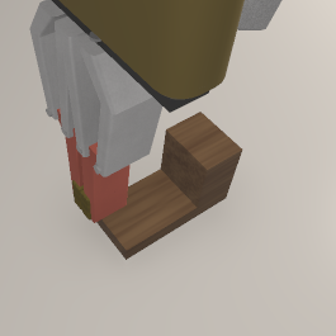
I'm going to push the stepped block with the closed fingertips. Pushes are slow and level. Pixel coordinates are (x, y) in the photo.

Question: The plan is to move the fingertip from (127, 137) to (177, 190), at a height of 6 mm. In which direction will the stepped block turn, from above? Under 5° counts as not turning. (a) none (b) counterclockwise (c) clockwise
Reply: a
